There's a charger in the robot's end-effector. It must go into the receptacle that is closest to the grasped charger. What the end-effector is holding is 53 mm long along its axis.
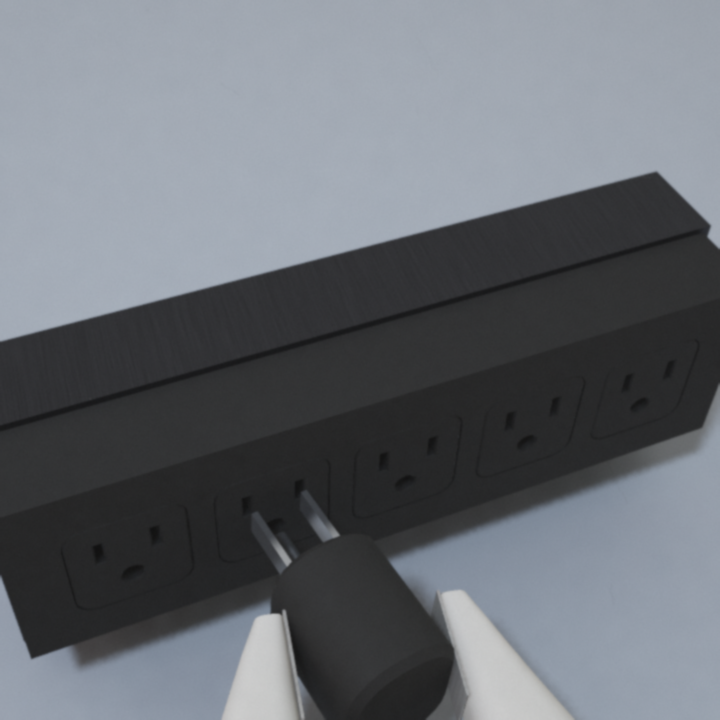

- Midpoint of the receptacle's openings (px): [274, 511]
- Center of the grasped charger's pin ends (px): [277, 522]
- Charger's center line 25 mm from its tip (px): [333, 604]
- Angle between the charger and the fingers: 21 degrees
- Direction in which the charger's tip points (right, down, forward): [-0.53, -0.63, 0.57]
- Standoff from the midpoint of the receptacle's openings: 2 mm
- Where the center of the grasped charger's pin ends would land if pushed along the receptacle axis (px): [274, 515]
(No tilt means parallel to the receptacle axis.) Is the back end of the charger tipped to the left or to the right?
right
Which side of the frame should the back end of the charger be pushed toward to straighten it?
Left
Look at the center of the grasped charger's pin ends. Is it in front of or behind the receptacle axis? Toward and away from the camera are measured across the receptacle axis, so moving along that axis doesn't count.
Behind
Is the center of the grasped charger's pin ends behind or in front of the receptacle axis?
Behind
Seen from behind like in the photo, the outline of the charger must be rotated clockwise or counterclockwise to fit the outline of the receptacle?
counterclockwise
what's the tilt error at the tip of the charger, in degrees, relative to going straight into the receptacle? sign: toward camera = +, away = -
+3°
